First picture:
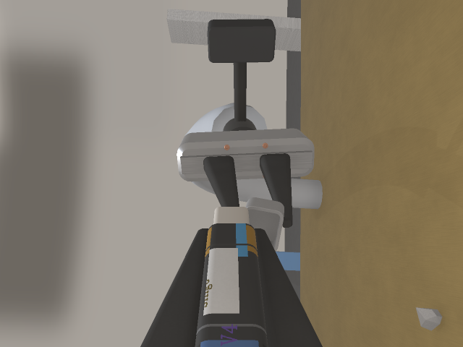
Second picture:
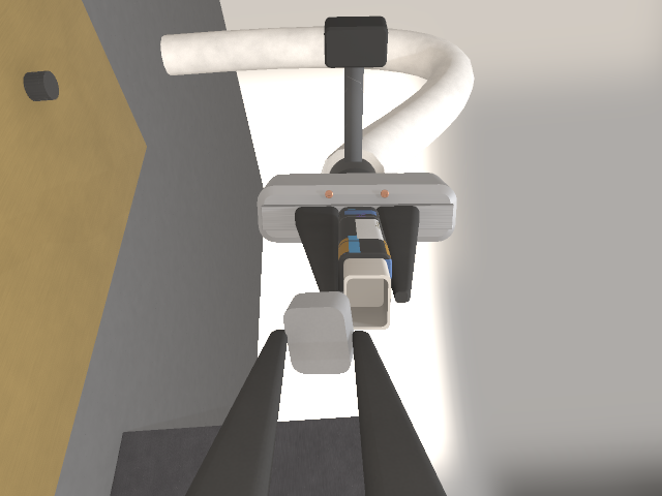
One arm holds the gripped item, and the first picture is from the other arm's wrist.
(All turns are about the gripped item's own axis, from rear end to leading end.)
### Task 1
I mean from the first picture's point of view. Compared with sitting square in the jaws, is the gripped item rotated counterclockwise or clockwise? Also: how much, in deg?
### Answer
9° clockwise
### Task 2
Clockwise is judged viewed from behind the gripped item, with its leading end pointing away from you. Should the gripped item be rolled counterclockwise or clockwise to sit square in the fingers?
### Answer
Clockwise
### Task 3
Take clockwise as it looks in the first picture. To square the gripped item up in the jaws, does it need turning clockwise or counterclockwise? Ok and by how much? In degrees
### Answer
9° counterclockwise
